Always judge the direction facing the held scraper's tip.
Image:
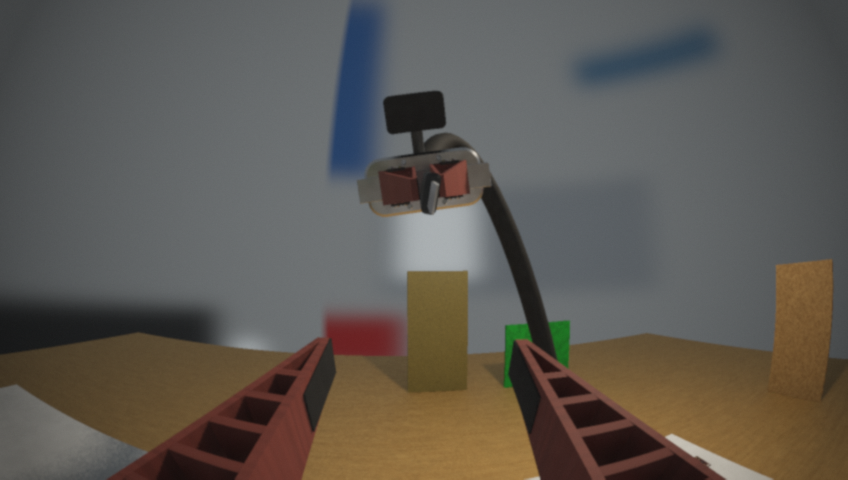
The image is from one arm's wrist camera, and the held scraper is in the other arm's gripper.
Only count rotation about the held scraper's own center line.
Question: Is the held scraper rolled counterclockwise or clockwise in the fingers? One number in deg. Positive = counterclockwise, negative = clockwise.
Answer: -17
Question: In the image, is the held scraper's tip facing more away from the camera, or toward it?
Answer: Toward
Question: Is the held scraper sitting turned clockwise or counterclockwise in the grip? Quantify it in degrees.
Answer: 17 deg clockwise
